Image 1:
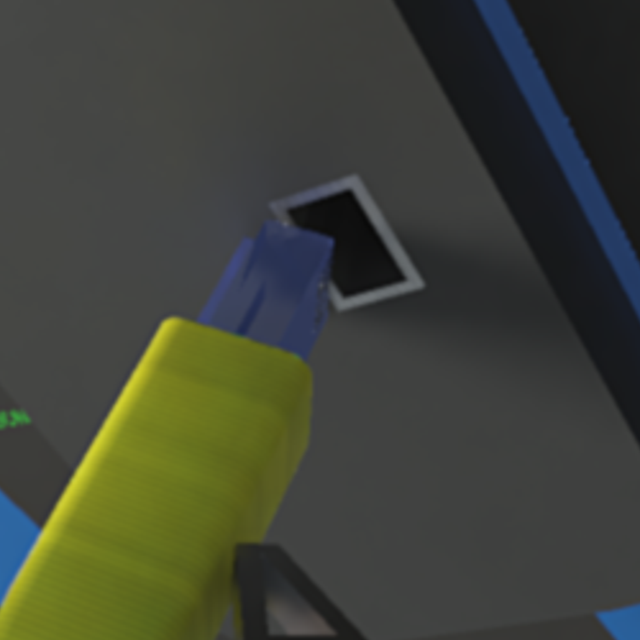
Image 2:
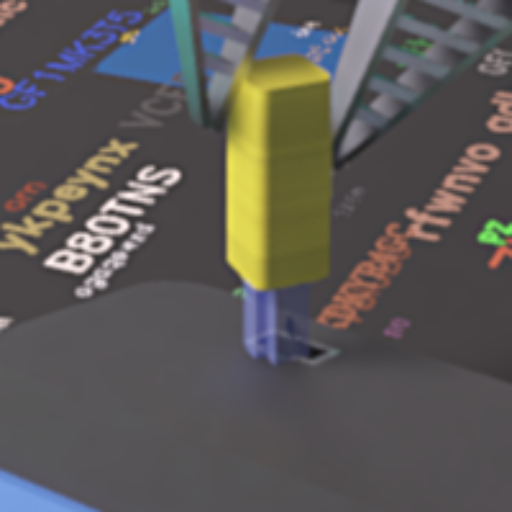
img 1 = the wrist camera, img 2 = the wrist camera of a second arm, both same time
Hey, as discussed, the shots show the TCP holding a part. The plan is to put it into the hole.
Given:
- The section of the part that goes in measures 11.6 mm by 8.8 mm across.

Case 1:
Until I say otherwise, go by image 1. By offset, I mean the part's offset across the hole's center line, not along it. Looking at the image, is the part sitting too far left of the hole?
Yes
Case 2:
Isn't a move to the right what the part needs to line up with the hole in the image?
Yes
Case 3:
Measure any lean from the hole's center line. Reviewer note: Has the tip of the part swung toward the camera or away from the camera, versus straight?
The tip has swung 8° toward the camera.
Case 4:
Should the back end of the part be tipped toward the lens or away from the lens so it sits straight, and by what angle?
Toward the lens, 8°
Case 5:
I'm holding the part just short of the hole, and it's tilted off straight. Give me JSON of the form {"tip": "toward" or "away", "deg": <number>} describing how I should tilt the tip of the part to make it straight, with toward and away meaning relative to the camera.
{"tip": "away", "deg": 8}
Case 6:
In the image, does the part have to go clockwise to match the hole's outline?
No.
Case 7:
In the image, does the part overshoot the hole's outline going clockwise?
Yes.
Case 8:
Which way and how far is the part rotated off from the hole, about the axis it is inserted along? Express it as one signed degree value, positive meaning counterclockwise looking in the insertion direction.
-32°
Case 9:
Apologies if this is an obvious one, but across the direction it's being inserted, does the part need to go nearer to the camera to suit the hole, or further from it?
nearer
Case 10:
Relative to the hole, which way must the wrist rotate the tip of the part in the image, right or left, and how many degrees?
Left, 9 degrees
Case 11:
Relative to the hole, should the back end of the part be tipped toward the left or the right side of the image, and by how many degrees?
Toward the right side, 9 degrees
